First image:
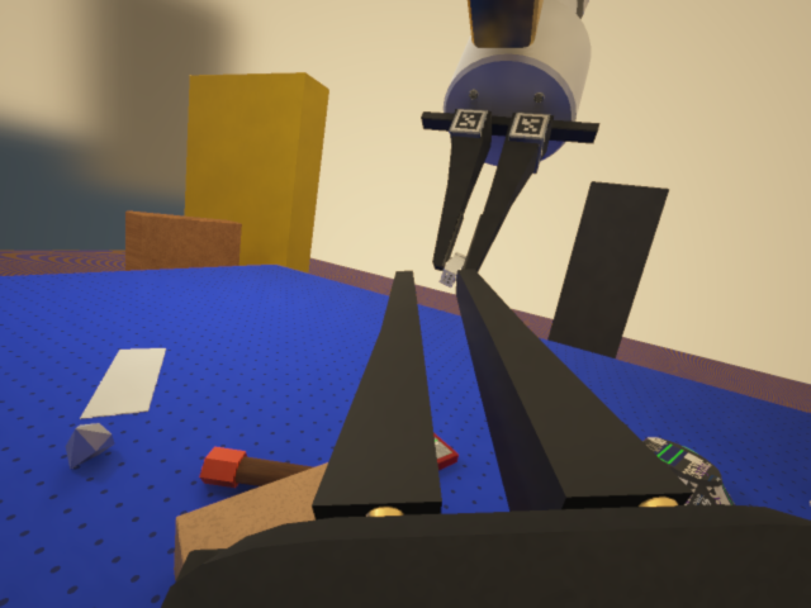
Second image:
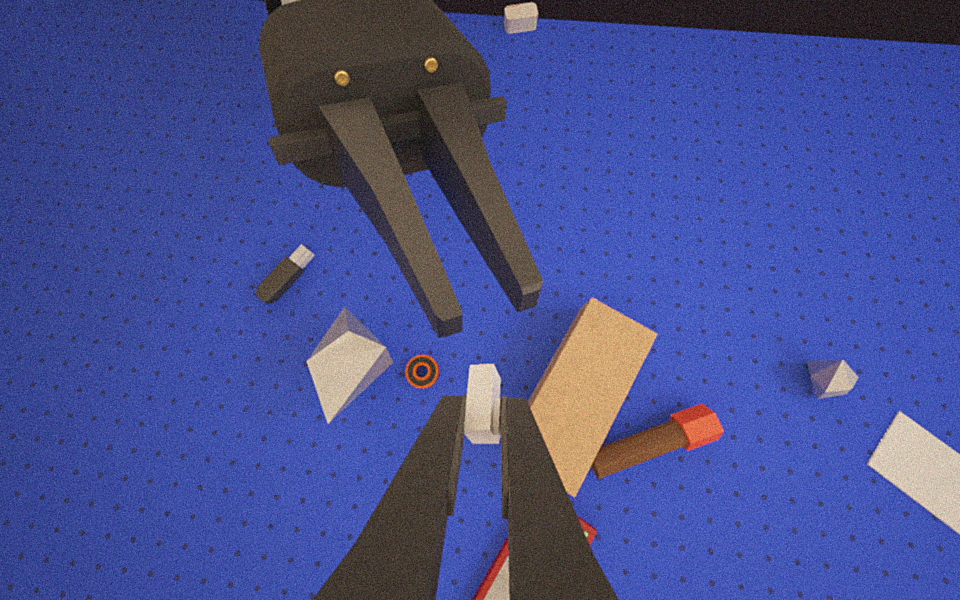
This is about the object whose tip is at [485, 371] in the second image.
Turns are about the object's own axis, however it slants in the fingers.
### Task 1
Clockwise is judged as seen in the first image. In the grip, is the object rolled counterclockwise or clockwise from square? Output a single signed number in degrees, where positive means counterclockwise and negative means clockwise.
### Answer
-14
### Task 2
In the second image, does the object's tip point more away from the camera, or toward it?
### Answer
away
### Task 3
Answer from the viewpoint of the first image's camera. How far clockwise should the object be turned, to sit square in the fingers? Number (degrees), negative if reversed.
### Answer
-14
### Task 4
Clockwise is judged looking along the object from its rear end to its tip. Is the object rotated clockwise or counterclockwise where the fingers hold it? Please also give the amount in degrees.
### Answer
counterclockwise, 14°
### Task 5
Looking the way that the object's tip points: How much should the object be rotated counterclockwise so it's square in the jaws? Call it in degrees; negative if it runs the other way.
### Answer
-14
